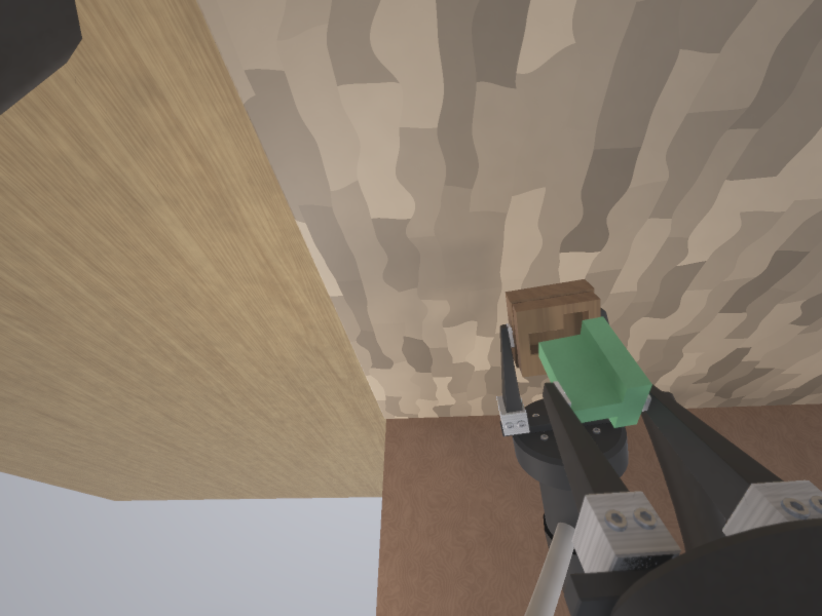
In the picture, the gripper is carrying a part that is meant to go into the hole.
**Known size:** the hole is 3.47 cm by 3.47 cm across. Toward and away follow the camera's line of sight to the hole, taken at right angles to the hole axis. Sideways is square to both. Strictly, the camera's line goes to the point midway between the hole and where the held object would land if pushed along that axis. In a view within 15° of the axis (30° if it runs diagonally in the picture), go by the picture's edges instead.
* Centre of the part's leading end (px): (568, 343)
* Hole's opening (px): (559, 340)
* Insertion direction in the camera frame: [0.08, -0.42, 0.91]
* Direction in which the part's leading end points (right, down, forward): [-0.07, -0.65, 0.76]
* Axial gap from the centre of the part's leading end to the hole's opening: 31 mm
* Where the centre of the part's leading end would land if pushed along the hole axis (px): (551, 317)
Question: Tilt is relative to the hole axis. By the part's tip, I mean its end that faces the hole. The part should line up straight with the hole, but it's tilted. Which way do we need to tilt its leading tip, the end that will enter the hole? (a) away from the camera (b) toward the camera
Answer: a
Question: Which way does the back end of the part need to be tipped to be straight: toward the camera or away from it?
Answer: The back end needs to be tipped toward the camera.
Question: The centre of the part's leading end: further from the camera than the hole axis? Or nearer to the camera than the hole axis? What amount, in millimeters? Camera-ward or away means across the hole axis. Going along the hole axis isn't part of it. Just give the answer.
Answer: 17 mm nearer
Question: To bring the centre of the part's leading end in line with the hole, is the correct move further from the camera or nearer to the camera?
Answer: Further
